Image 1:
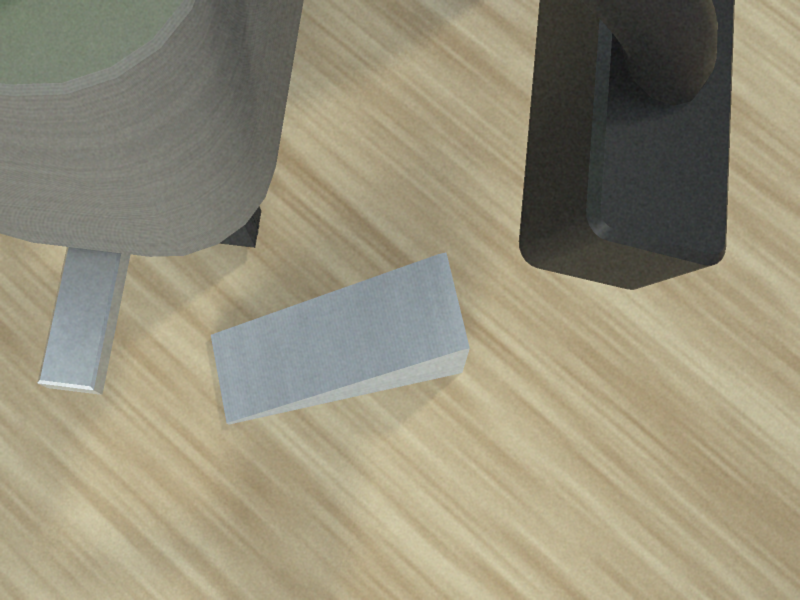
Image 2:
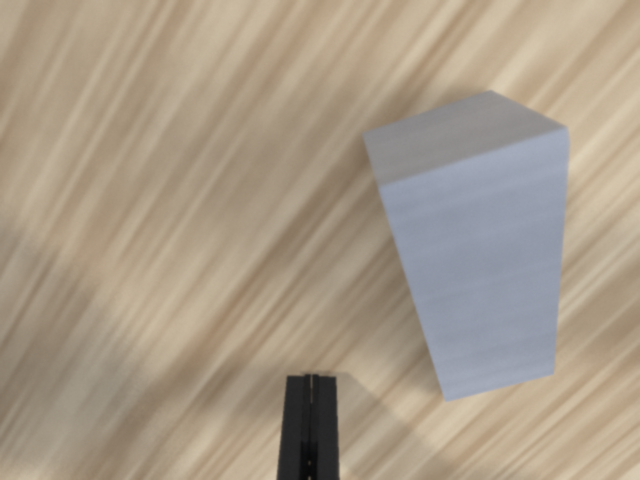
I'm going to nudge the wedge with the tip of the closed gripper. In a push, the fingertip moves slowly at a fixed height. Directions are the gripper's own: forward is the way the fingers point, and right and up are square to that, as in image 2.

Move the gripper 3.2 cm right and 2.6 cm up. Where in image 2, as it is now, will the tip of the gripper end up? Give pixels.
(467, 307)

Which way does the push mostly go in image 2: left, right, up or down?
right

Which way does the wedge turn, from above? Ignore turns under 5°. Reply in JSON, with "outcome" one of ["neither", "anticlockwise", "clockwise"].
{"outcome": "anticlockwise"}

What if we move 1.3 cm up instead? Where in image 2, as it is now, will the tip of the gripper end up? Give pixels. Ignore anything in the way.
(311, 357)
